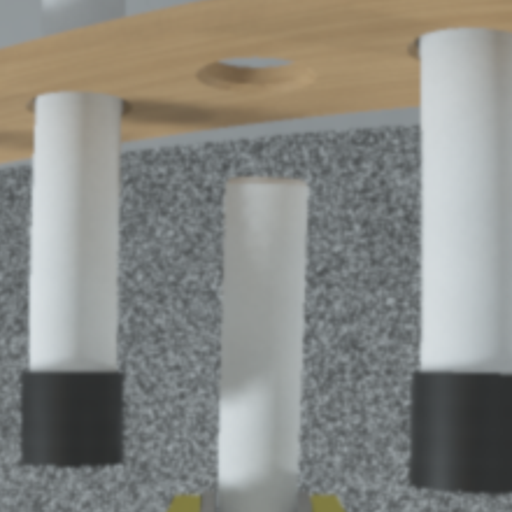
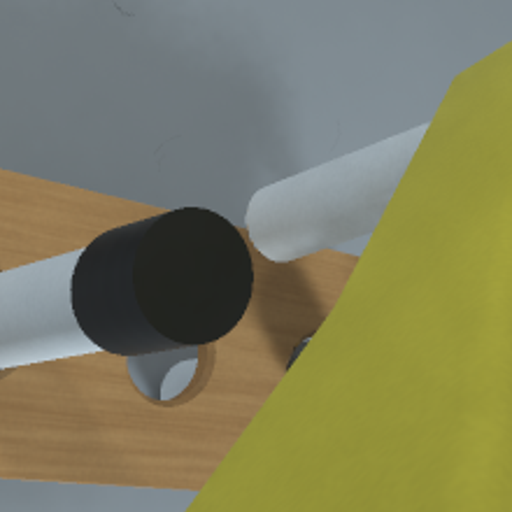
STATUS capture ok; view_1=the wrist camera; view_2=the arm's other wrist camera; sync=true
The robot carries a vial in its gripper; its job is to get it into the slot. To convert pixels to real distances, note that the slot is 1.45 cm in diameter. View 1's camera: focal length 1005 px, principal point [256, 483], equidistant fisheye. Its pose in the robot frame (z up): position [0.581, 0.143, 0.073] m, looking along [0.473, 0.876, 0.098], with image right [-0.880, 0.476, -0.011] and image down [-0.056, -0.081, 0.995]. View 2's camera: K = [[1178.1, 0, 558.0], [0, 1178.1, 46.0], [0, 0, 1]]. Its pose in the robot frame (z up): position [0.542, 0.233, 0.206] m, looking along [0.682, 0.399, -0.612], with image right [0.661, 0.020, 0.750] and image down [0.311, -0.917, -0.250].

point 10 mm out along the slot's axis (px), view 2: [206, 347]
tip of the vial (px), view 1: [266, 179]
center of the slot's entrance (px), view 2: [171, 353]
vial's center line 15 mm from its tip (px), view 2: [335, 202]
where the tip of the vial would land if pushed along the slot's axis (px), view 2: [239, 234]

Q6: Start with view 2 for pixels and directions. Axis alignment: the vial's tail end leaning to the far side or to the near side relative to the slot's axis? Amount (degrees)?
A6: 7 deg to the far side

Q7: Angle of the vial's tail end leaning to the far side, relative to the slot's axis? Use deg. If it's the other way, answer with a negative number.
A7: 7
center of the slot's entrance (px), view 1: [256, 76]
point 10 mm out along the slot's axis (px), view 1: [255, 145]
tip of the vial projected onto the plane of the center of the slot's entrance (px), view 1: [267, 120]

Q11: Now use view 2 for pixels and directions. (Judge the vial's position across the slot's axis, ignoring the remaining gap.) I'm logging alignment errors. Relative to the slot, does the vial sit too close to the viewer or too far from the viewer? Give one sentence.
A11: It sits too far from the viewer.

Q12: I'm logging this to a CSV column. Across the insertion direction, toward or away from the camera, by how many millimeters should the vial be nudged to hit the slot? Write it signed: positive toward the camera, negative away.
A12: 16.5
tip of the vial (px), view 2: [273, 225]

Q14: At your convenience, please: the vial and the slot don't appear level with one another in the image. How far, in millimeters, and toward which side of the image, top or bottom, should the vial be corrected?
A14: Toward the bottom, 17.0 mm

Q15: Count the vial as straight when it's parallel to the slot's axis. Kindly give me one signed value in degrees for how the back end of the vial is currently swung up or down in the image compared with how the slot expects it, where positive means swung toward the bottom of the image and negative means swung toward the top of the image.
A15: -4°

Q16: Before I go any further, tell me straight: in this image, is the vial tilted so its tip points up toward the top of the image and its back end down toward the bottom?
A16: No
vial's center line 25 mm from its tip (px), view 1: [262, 334]

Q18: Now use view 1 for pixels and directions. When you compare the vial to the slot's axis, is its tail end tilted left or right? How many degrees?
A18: 1 deg left
